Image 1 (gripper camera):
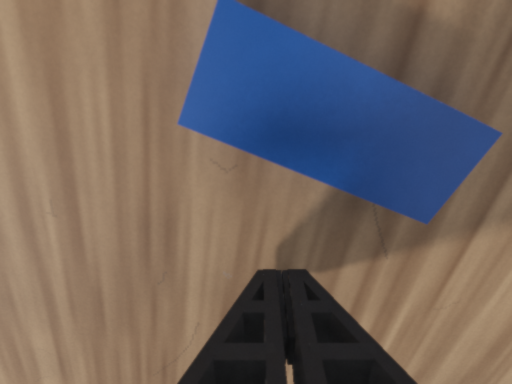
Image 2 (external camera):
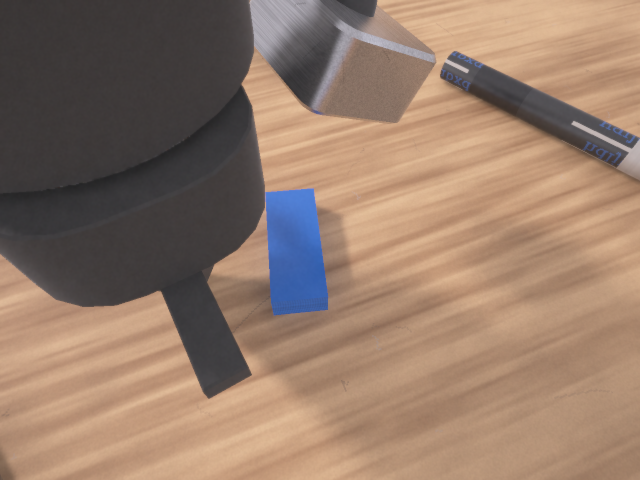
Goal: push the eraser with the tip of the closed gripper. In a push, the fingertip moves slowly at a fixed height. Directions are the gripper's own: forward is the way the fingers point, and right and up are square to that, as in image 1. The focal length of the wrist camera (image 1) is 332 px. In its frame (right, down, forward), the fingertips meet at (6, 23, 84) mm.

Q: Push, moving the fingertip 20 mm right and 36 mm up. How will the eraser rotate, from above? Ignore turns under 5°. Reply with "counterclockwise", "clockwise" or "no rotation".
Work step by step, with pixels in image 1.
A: The push goes from (281, 282) to (386, 148).
In image 1, it goes mostly up.
The center of mass is at (334, 118).
The push's line passes right of the center of mass.
Pushing up, right of the center of mass, turns it counterclockwise.
Answer: counterclockwise

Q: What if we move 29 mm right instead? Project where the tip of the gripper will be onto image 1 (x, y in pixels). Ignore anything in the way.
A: (398, 281)

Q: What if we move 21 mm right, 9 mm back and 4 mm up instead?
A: (380, 300)
